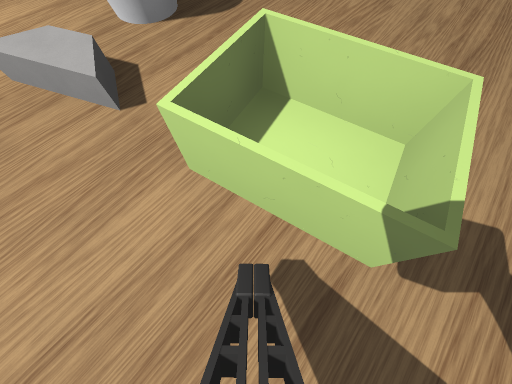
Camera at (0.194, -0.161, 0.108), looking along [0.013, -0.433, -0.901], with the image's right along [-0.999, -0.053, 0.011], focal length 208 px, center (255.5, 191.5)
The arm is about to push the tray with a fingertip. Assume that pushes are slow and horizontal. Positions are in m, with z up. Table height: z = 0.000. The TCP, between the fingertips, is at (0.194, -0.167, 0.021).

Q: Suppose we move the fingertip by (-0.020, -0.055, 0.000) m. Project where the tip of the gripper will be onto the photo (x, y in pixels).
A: (299, 159)

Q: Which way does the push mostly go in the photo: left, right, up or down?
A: up

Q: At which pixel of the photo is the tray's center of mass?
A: (310, 137)

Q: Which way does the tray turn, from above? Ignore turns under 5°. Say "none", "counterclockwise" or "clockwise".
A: none

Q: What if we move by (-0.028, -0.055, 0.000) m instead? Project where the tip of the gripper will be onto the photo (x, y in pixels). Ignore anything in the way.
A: (314, 160)
